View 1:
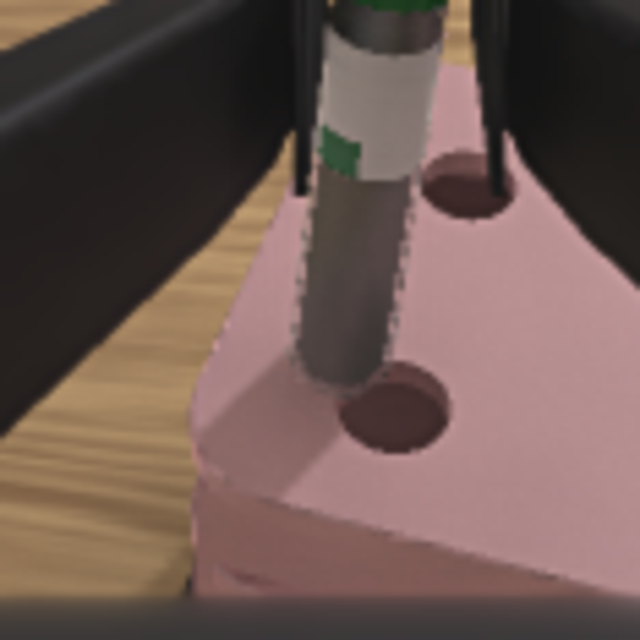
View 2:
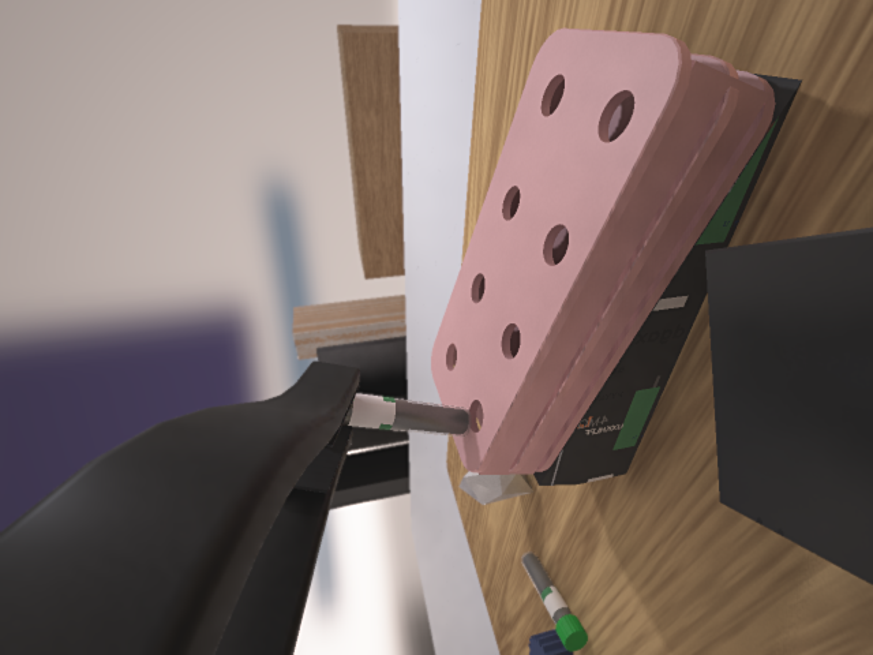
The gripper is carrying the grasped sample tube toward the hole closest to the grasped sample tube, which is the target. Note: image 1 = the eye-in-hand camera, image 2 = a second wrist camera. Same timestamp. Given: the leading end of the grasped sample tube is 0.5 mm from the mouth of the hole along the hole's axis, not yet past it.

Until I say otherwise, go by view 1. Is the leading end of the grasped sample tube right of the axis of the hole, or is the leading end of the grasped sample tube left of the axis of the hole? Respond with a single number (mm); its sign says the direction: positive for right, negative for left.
-6

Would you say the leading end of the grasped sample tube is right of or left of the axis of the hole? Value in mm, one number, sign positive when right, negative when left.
-6

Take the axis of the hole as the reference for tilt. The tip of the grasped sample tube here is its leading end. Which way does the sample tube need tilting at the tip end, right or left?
Right

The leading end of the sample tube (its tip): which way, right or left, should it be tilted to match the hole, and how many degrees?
Right, 3.8°

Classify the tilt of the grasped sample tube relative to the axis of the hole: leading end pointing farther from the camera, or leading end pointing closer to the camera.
Closer

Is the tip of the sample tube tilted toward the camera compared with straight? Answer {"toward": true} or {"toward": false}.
{"toward": true}

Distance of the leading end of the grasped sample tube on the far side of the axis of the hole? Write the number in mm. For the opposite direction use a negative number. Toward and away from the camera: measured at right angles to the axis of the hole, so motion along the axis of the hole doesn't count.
5

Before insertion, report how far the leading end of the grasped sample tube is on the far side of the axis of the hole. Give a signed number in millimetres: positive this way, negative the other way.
5

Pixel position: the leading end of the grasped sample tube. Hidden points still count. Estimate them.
[339, 361]

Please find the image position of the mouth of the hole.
[394, 406]

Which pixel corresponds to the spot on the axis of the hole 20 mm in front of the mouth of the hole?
[404, 259]

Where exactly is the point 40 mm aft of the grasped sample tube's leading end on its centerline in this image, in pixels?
[383, 44]

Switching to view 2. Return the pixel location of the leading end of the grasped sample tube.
[465, 422]

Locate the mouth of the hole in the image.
[475, 416]

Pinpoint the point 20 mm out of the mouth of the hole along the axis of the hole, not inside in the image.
[422, 414]

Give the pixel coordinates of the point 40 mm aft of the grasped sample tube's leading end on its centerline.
[357, 410]

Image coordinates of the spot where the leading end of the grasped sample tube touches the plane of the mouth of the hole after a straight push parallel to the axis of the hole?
[466, 422]

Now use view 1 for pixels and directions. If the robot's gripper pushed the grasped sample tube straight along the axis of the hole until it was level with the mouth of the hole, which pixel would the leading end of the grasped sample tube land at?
[339, 364]

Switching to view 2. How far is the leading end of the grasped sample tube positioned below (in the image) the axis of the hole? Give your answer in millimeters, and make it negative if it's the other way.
2

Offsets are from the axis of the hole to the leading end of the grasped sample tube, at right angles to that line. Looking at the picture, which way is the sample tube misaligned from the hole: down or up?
Down

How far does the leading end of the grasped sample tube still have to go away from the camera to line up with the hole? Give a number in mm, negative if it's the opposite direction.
-7

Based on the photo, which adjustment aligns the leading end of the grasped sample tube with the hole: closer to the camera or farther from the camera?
Closer
